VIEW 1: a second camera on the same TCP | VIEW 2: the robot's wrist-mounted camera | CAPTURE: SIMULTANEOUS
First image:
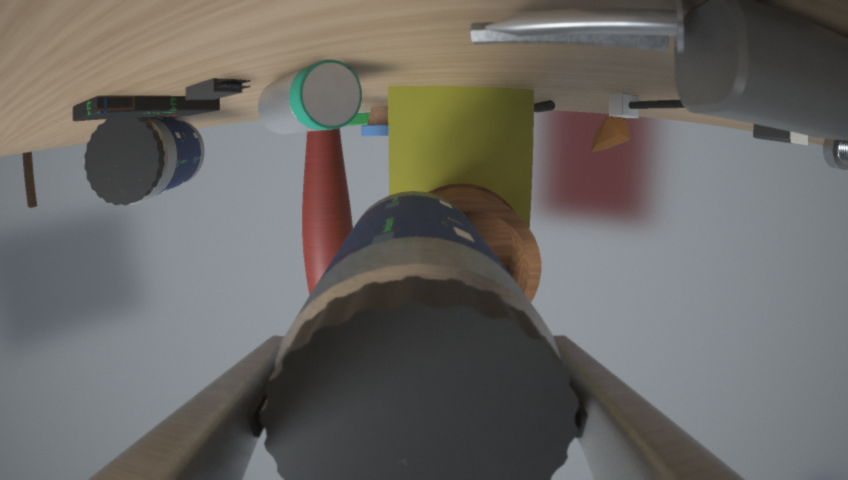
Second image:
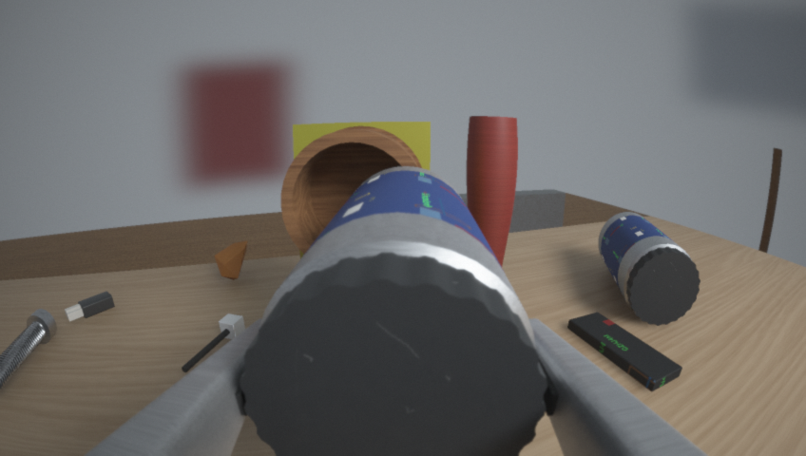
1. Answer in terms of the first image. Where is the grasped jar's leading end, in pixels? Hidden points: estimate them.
x=413, y=255

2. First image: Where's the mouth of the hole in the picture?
x=468, y=273

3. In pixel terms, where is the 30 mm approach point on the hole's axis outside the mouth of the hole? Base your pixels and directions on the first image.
x=475, y=297

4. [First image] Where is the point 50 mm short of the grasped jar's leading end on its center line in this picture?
x=414, y=293

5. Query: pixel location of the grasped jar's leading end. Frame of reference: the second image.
x=406, y=228

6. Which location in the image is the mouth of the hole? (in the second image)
x=352, y=205

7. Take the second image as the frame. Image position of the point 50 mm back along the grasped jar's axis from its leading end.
x=403, y=265

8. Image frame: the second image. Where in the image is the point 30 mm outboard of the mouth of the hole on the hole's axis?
x=343, y=219

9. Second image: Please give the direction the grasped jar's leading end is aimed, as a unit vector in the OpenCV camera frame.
[0.02, -0.28, 0.96]

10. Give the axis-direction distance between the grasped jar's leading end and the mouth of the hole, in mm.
4.5 mm

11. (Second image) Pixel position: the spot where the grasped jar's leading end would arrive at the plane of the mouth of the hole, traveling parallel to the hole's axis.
x=406, y=225

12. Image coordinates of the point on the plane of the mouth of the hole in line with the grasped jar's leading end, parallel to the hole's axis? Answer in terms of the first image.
x=413, y=252

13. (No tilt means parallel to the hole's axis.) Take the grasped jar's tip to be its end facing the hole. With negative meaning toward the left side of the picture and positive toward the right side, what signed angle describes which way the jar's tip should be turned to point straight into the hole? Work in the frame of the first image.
+2°

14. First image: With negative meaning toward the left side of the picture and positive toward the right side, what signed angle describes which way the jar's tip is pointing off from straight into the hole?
-2°

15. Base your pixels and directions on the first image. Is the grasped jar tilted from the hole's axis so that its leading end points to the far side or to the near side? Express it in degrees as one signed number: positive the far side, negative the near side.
1

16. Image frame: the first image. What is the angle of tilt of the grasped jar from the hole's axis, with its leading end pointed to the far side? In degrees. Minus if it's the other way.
1

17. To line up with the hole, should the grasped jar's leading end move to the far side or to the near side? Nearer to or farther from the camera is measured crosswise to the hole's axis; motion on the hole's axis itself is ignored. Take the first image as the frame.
far side

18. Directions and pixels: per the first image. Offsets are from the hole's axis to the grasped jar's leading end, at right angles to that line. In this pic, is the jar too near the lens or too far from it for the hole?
Too near

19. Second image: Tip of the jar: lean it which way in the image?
Left

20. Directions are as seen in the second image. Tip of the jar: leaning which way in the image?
Right

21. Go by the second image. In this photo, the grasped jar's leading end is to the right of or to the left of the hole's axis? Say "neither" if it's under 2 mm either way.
right
